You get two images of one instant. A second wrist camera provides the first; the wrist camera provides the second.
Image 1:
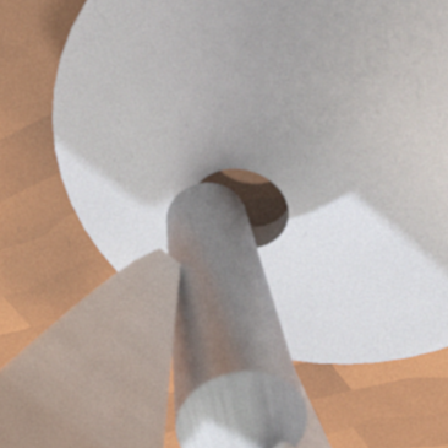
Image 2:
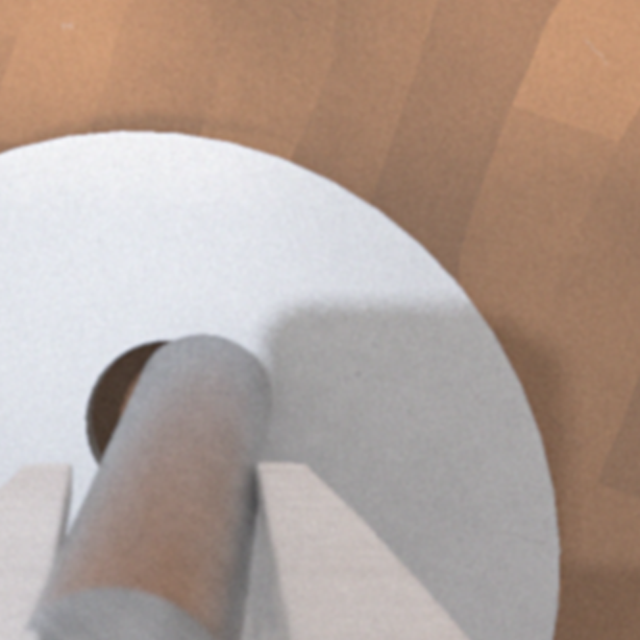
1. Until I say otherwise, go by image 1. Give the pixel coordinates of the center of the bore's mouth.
x=239, y=210

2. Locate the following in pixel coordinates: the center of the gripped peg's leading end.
x=206, y=219

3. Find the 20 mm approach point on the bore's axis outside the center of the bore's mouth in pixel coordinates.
x=221, y=272

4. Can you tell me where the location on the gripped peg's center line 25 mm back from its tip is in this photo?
x=217, y=285

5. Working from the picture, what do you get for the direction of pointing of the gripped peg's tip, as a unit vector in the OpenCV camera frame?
[-0.09, -0.41, 0.91]

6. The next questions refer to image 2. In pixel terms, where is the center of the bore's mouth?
x=166, y=421

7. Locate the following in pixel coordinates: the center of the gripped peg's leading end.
x=205, y=397

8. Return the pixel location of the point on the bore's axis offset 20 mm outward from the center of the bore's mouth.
x=157, y=435

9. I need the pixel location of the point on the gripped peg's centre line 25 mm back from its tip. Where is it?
x=178, y=488

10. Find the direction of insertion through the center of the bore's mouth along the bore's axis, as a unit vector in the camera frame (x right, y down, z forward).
[0.05, 0.05, 1.00]

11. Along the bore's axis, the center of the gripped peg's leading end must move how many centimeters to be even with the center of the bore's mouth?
0.53 cm

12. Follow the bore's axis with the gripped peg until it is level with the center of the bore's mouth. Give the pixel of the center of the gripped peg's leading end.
x=205, y=395

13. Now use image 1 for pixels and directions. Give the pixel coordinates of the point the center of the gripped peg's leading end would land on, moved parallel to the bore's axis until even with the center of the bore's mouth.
x=211, y=205

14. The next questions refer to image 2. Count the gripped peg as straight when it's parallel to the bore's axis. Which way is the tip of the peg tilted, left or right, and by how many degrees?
Right, 6 degrees

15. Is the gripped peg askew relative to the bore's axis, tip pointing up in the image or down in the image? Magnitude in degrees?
19 deg up

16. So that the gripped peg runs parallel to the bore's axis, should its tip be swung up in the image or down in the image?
down

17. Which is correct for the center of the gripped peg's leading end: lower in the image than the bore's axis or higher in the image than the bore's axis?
higher

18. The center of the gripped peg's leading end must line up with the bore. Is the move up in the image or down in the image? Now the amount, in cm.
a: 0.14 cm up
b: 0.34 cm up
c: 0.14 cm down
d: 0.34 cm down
d

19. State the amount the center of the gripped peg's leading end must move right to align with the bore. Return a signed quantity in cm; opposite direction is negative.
-0.51

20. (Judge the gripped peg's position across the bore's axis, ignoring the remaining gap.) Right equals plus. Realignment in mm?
-5.1 mm

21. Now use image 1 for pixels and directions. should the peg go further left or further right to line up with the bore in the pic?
further right
